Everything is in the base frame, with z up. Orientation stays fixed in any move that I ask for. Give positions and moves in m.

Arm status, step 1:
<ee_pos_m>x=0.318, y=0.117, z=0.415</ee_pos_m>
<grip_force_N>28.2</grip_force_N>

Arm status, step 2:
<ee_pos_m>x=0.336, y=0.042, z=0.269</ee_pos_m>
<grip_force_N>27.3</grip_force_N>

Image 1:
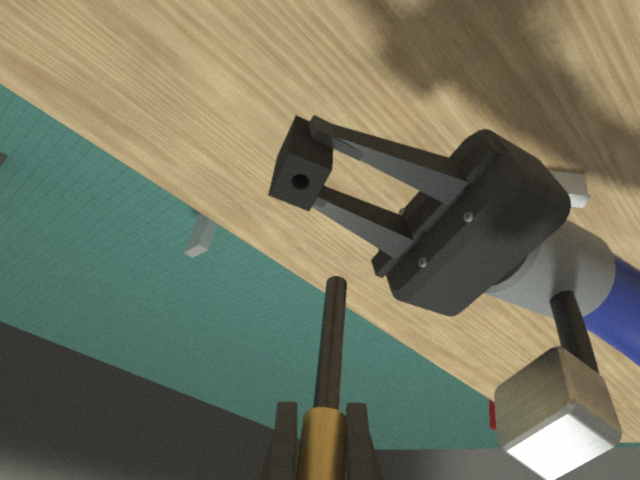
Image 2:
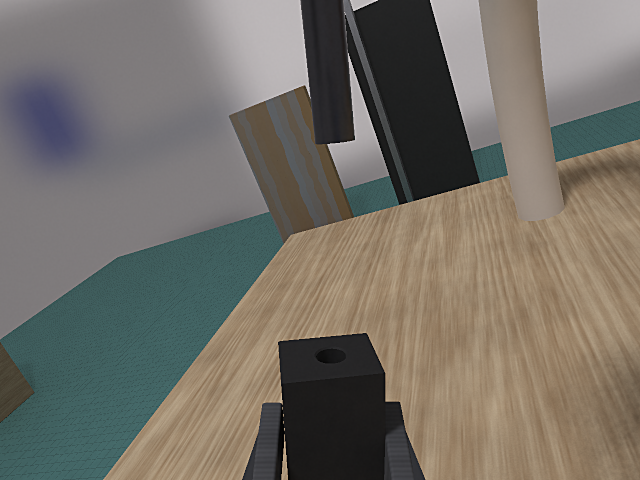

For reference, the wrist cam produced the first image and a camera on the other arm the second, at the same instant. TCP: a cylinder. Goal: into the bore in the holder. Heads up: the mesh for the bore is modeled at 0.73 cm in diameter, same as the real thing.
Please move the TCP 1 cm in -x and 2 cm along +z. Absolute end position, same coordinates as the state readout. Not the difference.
x=0.326, y=0.042, z=0.289

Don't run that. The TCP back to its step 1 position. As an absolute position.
x=0.318, y=0.117, z=0.415
